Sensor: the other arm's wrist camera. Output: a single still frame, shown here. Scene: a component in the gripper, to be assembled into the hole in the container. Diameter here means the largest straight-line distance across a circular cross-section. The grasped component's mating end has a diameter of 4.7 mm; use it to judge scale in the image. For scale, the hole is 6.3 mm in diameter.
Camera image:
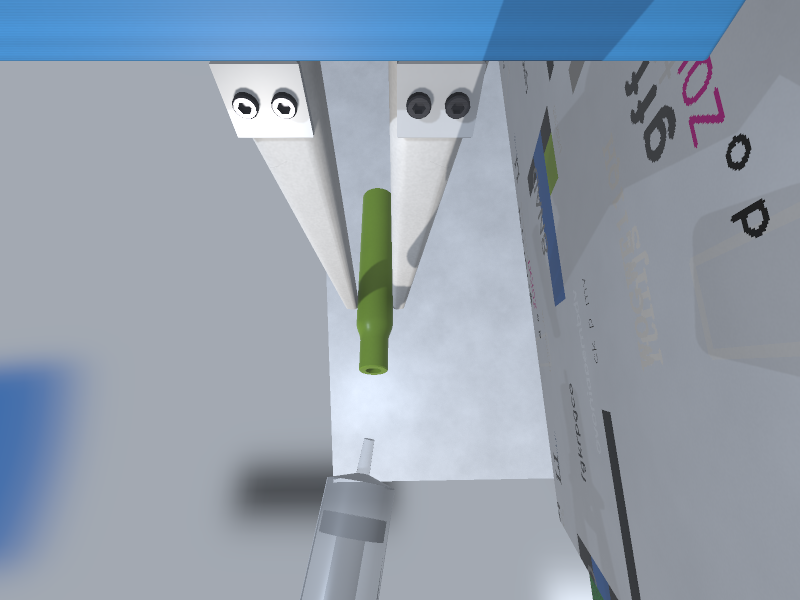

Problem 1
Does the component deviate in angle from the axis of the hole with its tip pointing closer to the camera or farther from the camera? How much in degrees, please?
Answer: 0°
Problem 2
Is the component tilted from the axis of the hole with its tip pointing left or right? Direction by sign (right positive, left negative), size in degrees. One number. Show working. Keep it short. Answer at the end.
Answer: Tip at (369, 439)
30 mm back along its center line: (351, 534)
If it were straight, that would be at (366, 536)
The difference has a component of 14.9 px left
At about 3.08 px/mm, that's 14.9 / 3.08 = 4.8 mm
Its tail end leans asin(4.8 / 30) = 9° that way, so its tip points right
Answer: +9
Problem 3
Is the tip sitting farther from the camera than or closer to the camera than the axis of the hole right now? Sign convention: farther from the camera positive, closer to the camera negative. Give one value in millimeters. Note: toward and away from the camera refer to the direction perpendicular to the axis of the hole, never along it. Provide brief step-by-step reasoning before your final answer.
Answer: Tip at (369, 439), hole at (373, 370)
Gap along the axis ≈ 26.0 mm
Pushed straight in, it lands at (371, 369)
Its miss has a component of 0.8 px closer to the camera
Scale that way ≈ 0.79 px/mm
Offset = 0.8 / 0.79 = 1.0 mm
Answer: -1.0
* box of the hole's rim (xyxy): [365, 368, 381, 373]
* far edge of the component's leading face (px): (369, 440)
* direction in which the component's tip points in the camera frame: [0.16, -0.86, 0.48]
